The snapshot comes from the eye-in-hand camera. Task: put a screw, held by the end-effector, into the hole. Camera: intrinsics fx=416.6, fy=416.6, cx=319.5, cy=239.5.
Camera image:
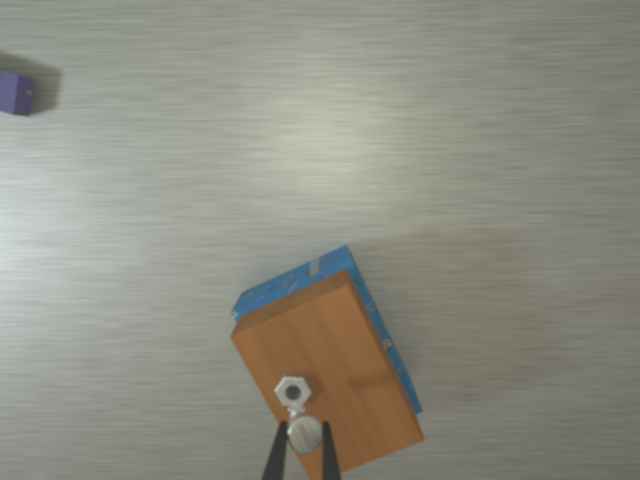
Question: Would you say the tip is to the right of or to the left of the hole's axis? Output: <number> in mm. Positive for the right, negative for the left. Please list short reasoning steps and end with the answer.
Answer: Tip at (296, 409), hole at (293, 392)
Gap along the axis ≈ 7.8 mm
Pushed straight in, it lands at (297, 394)
Its miss has a component of 4.8 px to the right
Scale that way ≈ 3.03 px/mm
Offset = 4.8 / 3.03 = 1.6 mm
So: 1.6

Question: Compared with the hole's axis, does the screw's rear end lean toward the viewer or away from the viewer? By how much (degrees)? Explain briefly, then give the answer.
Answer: Tip at (296, 409)
20 mm back along its center line: (305, 433)
If it were straight, that would be at (291, 455)
The difference has a component of 20.3 px toward the viewer
At about 3.27 px/mm, that's 20.3 / 3.27 = 6.2 mm
Its rear end leans asin(6.2 / 20) = 18° that way, so its tip points away from the viewer
So: 18 degrees toward

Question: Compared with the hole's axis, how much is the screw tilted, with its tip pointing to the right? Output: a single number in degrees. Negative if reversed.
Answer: -8
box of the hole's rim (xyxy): [284, 385, 301, 400]
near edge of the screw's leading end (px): (296, 401)
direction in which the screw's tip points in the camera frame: [-0.17, 0.08, 0.98]
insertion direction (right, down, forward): [0.01, -0.22, 0.98]
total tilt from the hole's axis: 20 degrees
